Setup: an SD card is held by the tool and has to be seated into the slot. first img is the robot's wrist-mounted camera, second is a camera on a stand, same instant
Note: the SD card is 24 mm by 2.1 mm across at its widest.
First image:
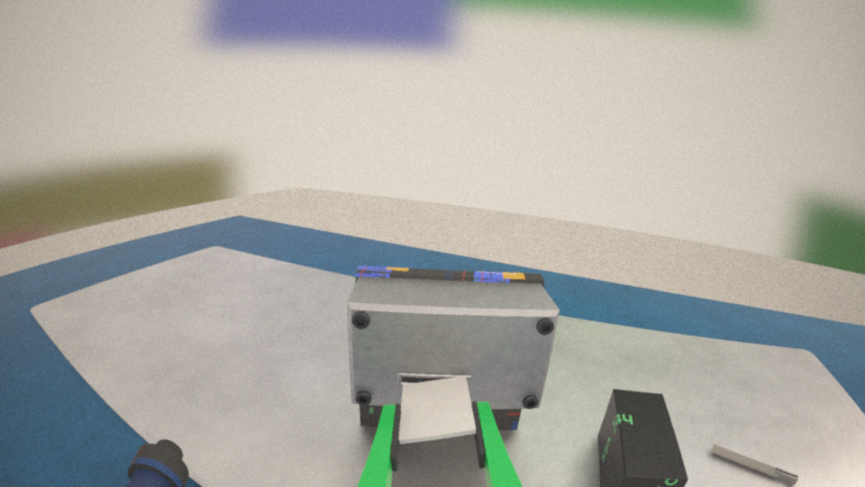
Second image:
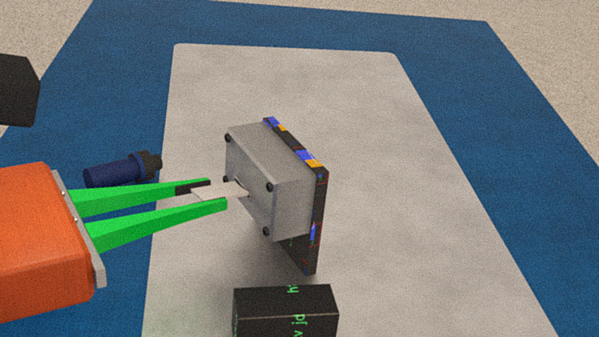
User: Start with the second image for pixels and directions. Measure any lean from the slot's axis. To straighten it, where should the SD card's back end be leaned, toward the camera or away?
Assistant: It should be leaned away from the camera.
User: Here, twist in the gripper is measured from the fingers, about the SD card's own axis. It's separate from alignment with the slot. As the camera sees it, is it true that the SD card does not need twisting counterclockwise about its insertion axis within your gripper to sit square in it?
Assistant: Yes
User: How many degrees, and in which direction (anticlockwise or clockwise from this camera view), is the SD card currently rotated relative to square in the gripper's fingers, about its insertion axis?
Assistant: 8°, anticlockwise
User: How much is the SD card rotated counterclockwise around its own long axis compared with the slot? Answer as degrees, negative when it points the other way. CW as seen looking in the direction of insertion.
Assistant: 12
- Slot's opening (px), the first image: (434, 381)
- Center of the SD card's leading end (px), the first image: (434, 382)
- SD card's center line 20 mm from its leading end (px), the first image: (436, 414)
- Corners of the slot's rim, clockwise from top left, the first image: (401, 377), (466, 379), (466, 385), (401, 383)
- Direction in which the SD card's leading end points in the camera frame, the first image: [-0.02, -0.23, 0.97]
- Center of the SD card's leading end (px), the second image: (241, 188)
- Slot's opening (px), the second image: (241, 187)
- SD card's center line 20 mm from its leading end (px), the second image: (214, 193)
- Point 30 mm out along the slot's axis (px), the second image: (200, 196)
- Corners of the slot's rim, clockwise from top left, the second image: (234, 177), (249, 195), (248, 198), (234, 180)
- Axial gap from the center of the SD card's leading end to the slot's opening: 0 mm
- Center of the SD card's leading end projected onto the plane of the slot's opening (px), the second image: (241, 187)
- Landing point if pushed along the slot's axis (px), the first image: (434, 381)
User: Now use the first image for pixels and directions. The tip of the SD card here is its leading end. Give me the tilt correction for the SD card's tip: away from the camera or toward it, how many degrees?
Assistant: Toward the camera, 2°
